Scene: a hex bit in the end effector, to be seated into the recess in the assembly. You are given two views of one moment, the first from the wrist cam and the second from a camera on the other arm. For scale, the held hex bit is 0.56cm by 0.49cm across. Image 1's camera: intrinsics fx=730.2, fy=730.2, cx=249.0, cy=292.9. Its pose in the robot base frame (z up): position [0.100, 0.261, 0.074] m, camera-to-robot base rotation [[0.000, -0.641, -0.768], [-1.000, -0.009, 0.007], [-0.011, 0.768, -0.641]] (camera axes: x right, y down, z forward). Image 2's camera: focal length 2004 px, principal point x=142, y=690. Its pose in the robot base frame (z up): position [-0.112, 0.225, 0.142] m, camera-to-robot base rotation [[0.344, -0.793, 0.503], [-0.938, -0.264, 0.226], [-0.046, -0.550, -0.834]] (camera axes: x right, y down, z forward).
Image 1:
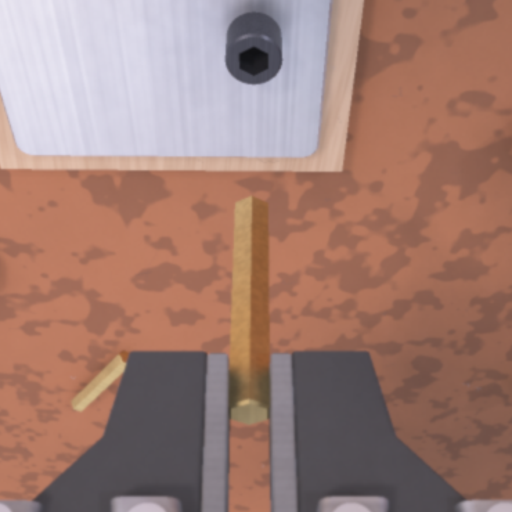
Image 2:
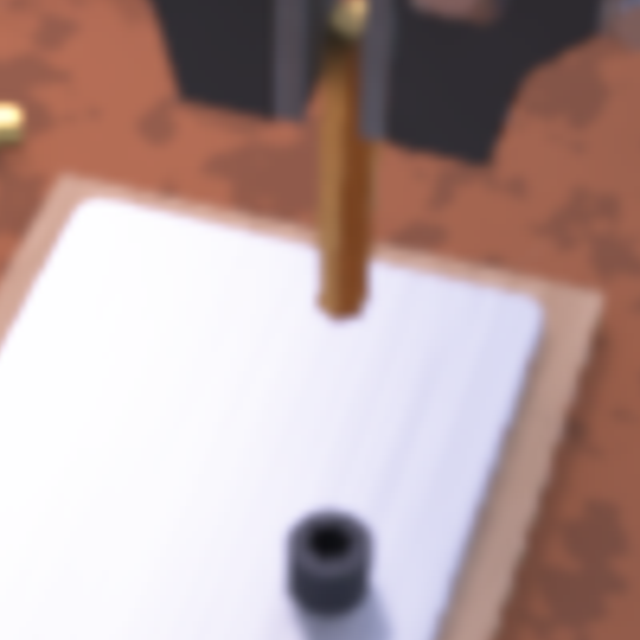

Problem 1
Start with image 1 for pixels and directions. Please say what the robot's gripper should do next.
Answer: It's lined up and straight, so guide it straight in.

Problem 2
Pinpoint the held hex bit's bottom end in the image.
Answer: x=251, y=208

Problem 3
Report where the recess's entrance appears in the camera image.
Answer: x=253, y=61

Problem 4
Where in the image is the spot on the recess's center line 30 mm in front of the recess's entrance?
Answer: x=252, y=170

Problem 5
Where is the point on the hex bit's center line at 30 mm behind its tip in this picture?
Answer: x=249, y=380

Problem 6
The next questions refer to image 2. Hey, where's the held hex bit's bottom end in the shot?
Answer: x=342, y=306

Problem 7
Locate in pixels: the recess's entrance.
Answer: x=329, y=541

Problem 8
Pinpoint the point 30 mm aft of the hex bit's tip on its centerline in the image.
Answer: x=355, y=62

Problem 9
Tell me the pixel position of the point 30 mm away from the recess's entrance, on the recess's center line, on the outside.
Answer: x=338, y=364

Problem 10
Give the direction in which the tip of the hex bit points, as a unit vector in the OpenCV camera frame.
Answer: [0.05, 0.55, 0.83]

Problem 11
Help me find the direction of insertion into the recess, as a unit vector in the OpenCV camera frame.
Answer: [0.05, 0.55, 0.83]

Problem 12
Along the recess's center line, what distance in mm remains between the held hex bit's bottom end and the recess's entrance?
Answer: 38.4 mm

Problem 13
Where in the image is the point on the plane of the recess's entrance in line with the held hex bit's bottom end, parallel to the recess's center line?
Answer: x=329, y=541

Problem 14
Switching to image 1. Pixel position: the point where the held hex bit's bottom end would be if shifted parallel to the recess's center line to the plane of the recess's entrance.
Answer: x=253, y=61

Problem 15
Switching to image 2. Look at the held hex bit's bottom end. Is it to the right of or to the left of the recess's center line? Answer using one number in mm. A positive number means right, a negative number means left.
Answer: 0.0
